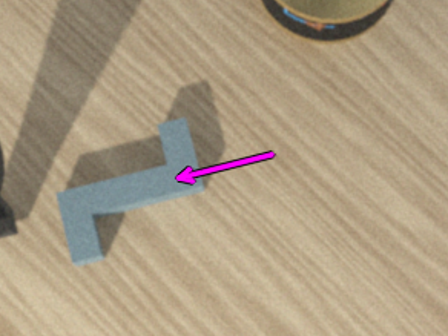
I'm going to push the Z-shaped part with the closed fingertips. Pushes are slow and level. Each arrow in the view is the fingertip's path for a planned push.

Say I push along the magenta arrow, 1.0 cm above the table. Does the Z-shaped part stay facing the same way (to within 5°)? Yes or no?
Yes
